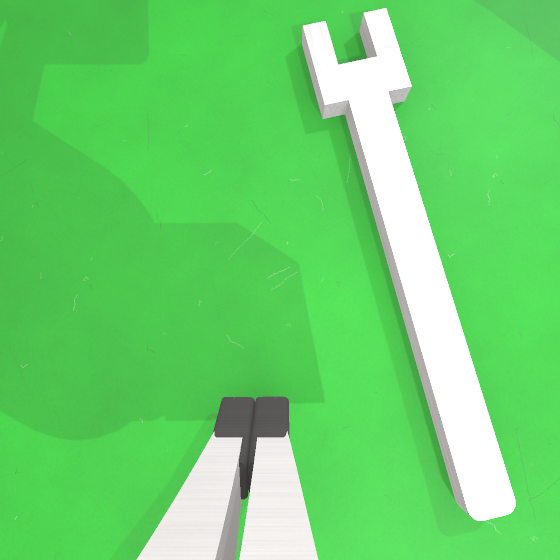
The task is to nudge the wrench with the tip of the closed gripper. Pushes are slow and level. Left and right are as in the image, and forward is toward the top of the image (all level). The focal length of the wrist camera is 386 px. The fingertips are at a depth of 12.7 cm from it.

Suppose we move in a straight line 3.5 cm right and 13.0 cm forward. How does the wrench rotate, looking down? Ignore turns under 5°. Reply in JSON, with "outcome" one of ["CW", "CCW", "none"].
{"outcome": "CW"}

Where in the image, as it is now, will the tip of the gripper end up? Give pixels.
[350, 61]

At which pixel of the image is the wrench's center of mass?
[400, 219]

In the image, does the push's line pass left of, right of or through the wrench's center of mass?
Left of it

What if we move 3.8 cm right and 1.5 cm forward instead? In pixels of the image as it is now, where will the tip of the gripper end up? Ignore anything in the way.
[368, 367]

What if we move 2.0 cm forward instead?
[256, 351]
